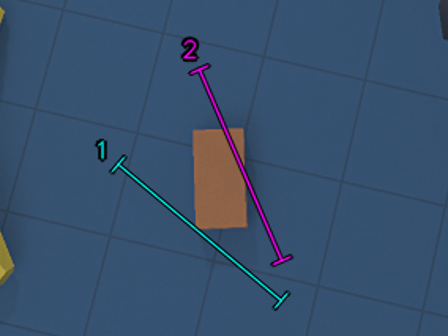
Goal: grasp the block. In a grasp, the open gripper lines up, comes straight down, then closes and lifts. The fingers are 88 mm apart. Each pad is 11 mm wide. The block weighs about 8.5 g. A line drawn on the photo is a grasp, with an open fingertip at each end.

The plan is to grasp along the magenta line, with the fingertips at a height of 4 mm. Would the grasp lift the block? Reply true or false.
false
